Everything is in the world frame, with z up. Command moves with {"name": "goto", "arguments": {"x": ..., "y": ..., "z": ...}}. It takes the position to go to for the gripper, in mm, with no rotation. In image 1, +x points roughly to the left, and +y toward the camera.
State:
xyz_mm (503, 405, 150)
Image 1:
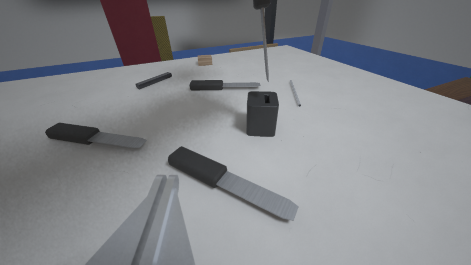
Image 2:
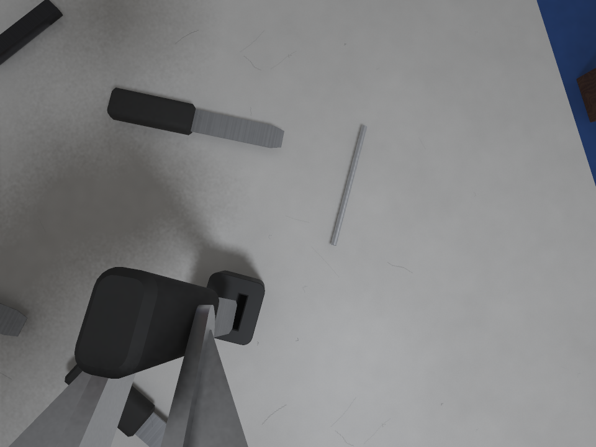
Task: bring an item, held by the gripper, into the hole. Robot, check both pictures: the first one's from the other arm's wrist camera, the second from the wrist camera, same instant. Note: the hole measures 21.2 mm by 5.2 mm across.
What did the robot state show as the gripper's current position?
(503, 405, 150)
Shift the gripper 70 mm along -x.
{"name": "goto", "arguments": {"x": 433, "y": 405, "z": 150}}
